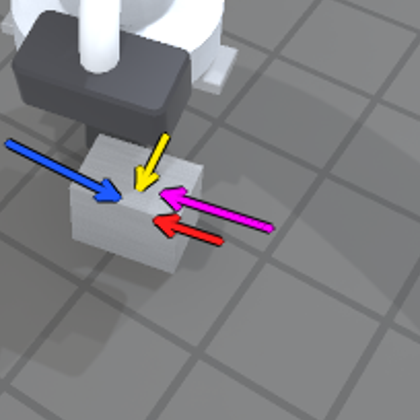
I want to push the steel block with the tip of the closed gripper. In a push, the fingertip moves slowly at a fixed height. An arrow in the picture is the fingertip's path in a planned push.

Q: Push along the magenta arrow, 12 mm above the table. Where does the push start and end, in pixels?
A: From (269, 228) to (164, 194)

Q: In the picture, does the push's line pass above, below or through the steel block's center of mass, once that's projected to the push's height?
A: Above it

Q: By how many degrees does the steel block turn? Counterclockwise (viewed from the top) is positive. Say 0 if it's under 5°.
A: 17
